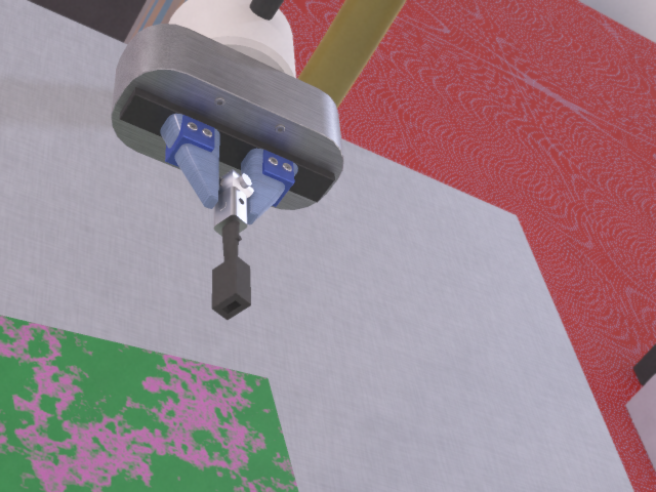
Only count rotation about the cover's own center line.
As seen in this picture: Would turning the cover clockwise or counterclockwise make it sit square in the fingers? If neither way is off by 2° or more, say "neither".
counterclockwise
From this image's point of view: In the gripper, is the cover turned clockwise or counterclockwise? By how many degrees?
clockwise, 20°
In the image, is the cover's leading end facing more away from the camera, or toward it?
toward
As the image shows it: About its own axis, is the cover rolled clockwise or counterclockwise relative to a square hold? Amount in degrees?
clockwise, 20°
